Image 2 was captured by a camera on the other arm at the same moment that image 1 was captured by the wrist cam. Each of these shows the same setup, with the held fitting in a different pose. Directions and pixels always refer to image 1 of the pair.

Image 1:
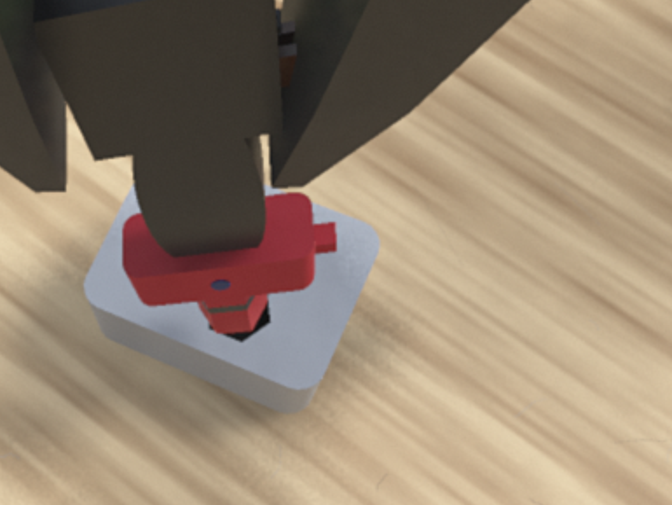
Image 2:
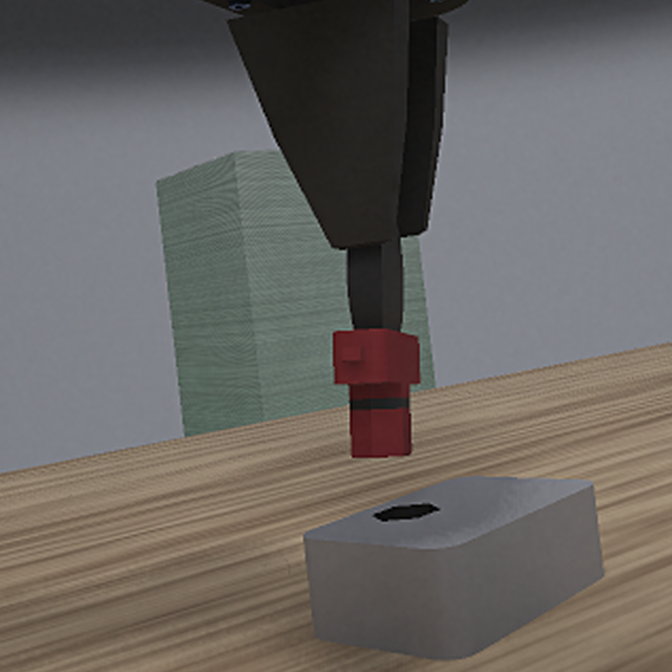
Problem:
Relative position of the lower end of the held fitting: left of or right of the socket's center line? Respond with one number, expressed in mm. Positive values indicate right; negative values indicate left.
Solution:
-1
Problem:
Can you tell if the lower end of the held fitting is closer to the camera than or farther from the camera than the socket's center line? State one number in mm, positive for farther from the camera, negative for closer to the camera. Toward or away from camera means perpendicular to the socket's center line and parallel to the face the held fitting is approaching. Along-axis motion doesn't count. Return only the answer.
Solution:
-5
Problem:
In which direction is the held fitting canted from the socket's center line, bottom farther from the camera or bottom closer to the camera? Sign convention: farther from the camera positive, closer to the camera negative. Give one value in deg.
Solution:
-1.7

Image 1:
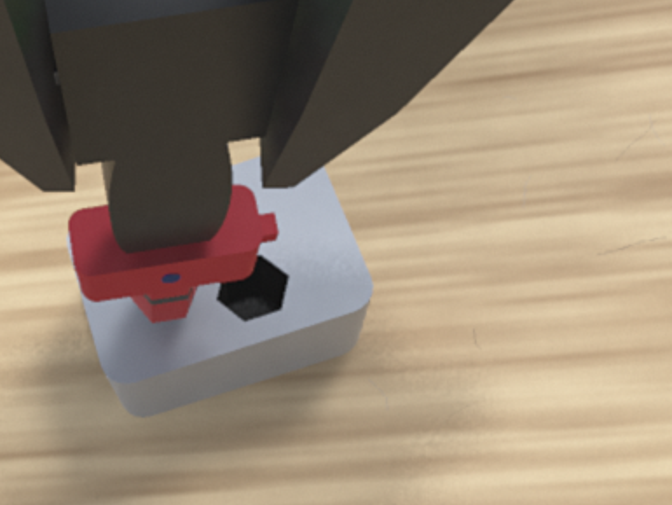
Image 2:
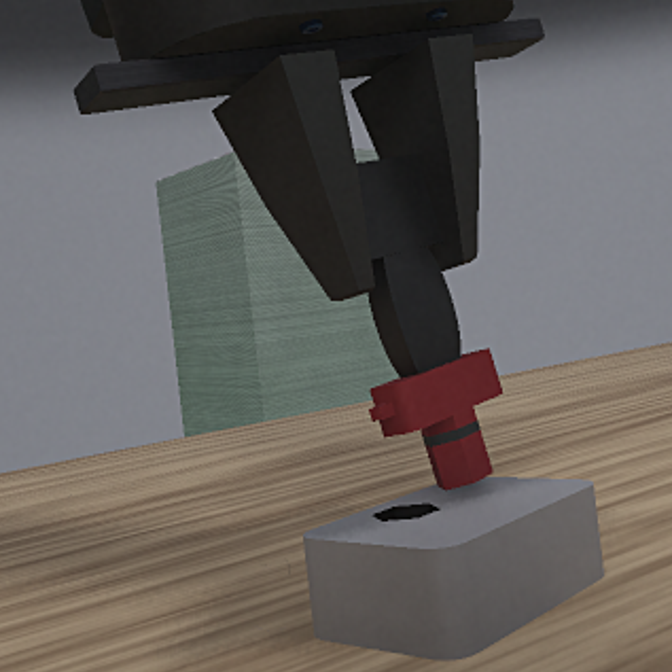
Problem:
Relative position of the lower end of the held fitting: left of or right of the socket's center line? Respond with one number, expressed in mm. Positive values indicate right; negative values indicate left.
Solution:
-18
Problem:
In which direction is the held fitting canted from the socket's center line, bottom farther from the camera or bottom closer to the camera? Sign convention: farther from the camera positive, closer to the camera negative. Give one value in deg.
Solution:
7.5

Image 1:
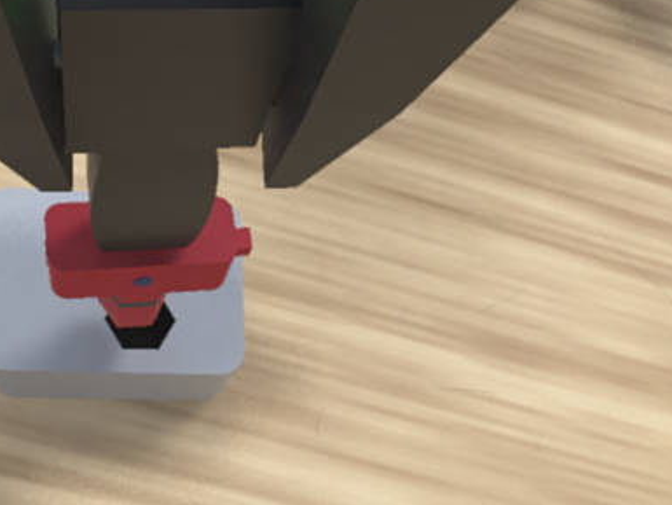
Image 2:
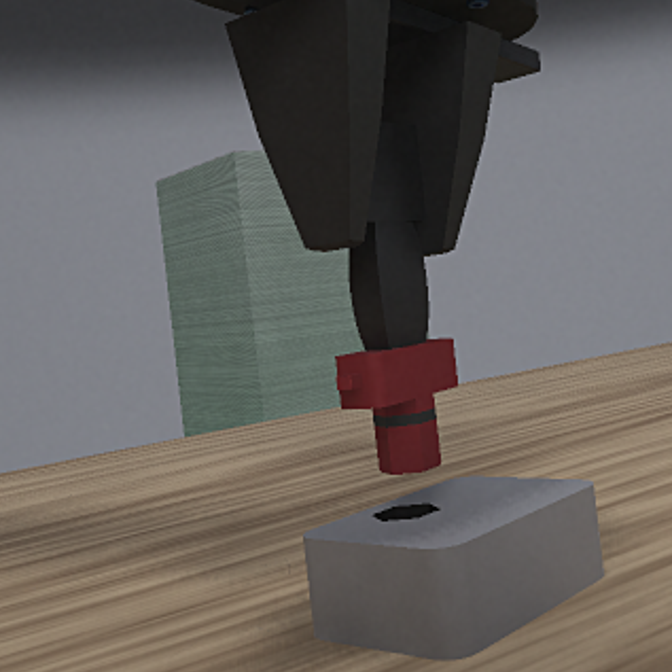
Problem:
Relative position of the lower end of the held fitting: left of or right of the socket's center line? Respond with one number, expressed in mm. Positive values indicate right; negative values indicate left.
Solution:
-3
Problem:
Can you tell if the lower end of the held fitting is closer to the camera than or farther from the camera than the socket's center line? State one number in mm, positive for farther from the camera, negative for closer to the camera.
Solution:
0
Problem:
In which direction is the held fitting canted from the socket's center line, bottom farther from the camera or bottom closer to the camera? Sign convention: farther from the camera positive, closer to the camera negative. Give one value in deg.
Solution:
0.0
